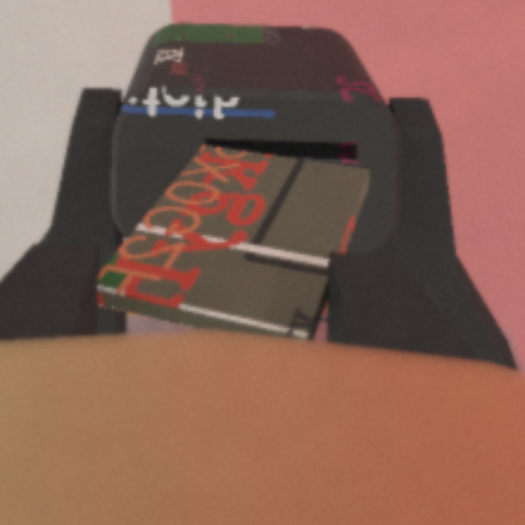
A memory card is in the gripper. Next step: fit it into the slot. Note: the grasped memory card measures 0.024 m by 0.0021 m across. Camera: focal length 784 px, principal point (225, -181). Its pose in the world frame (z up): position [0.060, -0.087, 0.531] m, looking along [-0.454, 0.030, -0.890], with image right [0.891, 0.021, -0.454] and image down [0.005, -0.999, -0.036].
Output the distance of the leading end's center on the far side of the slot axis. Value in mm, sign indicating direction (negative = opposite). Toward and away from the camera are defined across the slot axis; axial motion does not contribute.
-4.7
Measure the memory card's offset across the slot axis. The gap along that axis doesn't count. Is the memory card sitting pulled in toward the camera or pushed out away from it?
Pulled in toward the camera, 4.7 mm.
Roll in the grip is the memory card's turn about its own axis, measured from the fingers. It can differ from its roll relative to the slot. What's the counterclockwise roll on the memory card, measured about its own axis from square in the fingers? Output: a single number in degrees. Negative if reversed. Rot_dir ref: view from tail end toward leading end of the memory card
4.7
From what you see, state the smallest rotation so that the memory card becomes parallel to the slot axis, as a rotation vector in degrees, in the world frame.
[-6, 21, 3]
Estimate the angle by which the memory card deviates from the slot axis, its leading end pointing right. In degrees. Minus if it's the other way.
21.7
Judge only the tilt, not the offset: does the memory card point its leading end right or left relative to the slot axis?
Right
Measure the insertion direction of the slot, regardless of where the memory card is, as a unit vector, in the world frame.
[-0.45, 0.01, -0.89]
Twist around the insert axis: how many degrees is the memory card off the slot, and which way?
3.3°, counterclockwise
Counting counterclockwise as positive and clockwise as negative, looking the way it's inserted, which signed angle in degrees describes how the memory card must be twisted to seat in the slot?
-3.3°
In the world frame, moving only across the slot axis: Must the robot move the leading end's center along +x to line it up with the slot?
Yes
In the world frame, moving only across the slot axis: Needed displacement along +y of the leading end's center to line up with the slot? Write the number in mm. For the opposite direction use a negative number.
-4.6
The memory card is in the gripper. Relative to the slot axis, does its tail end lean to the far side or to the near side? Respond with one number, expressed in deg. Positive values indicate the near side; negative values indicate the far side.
-2.8
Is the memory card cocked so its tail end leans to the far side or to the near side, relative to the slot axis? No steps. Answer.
Far side
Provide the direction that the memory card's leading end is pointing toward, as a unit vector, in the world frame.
[-0.10, 0.12, -0.99]
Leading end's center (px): (283, 163)
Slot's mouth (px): (281, 150)
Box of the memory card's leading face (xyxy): [203, 144, 369, 183]
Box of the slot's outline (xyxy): [204, 140, 358, 160]
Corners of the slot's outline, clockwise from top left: (205, 140), (358, 144), (357, 160), (204, 156)
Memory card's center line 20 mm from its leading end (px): (233, 248)
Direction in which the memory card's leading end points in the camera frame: [0.36, -0.09, 0.93]
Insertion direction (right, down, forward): [0.00, 0.02, 1.00]
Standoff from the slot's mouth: 16.2 mm
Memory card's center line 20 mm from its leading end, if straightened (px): (296, 236)
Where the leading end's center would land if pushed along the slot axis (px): (276, 121)
